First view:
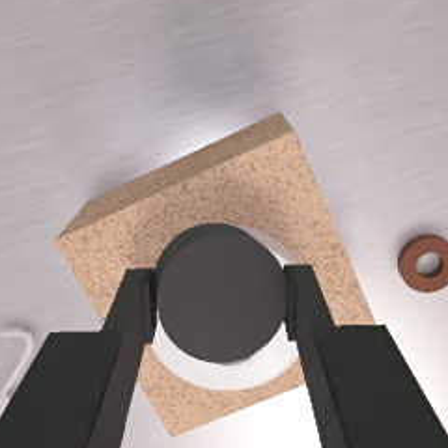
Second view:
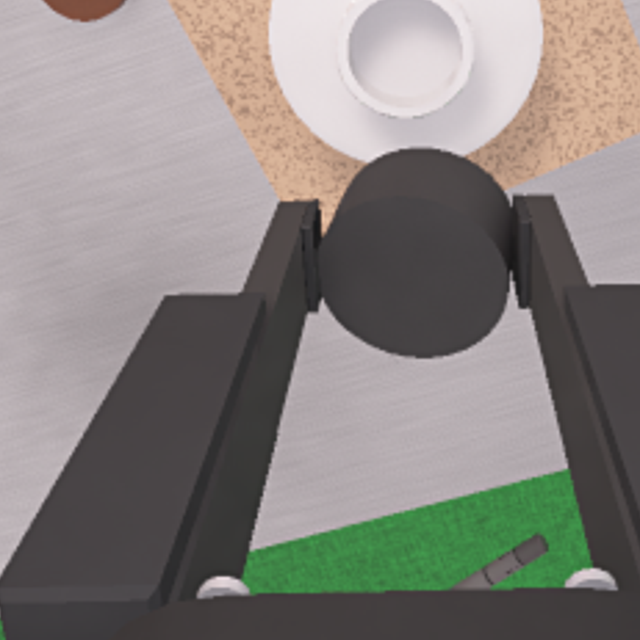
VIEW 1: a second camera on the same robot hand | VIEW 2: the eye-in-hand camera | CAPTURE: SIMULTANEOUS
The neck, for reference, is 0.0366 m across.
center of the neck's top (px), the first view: (228, 335)
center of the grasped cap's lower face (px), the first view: (213, 281)
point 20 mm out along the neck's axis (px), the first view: (228, 359)
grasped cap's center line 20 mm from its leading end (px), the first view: (222, 297)
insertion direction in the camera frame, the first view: [0.00, -0.33, 0.94]
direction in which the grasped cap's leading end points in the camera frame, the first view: [-0.17, -0.18, 0.97]
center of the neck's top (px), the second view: (404, 52)
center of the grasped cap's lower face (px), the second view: (427, 226)
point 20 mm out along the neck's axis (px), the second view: (403, 69)
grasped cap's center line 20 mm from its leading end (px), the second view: (413, 273)
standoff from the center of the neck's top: 28.7 mm
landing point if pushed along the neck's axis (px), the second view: (426, 184)
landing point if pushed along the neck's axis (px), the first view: (214, 253)

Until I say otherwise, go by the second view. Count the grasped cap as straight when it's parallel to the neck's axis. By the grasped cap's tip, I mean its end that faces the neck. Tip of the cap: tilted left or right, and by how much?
Right by 9°

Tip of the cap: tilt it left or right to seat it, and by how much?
Left by 9°

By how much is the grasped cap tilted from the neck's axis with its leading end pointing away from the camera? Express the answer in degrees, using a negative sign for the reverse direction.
-9

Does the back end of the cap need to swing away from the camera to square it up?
No

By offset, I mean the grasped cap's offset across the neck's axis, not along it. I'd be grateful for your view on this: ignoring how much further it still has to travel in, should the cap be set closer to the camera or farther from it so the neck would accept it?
closer

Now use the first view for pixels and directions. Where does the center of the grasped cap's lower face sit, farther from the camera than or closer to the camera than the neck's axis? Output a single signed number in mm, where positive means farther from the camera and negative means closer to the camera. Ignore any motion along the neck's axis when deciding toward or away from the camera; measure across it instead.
-36.7

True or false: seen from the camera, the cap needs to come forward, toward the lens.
False
